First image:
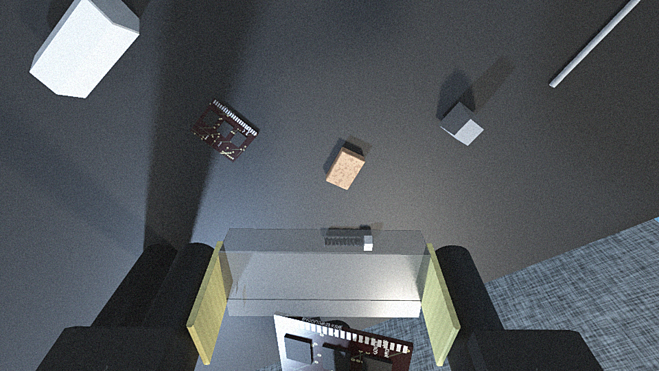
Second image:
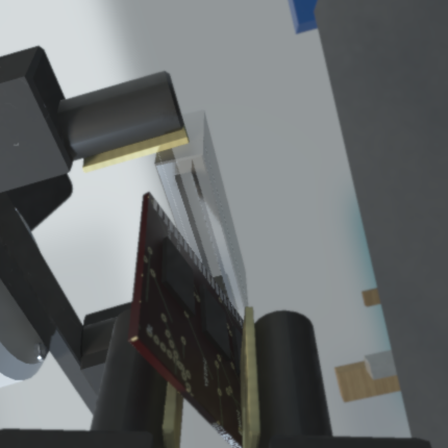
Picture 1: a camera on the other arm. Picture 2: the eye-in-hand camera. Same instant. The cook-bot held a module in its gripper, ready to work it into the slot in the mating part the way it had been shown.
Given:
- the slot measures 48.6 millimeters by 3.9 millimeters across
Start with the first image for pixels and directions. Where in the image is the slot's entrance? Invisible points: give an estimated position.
(324,303)
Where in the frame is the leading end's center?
(340,327)
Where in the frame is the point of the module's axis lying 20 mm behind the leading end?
(340,362)
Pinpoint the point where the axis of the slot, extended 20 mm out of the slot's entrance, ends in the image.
(323,346)
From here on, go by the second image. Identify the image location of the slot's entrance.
(208,255)
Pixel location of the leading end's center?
(202,268)
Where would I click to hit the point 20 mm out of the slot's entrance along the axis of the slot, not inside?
(207,314)
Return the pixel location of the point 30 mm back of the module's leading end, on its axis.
(210,375)
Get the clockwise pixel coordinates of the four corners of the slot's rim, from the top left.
(174,175), (191,171), (235,319), (221,321)
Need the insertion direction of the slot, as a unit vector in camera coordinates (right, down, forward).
[-0.01, -0.62, 0.79]
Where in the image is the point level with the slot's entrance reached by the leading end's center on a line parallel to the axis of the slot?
(203,239)
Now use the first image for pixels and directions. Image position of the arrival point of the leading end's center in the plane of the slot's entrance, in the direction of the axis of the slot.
(341,303)
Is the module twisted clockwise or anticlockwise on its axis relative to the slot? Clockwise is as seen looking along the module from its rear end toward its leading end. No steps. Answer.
anticlockwise
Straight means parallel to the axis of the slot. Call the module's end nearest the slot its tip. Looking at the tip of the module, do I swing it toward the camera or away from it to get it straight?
Away
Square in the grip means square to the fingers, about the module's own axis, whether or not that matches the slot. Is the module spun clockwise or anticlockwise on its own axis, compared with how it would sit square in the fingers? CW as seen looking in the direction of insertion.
anticlockwise
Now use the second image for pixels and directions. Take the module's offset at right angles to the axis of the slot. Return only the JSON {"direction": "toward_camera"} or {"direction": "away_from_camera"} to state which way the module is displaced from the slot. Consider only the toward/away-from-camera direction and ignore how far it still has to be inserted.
{"direction": "toward_camera"}
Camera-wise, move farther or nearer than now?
Farther
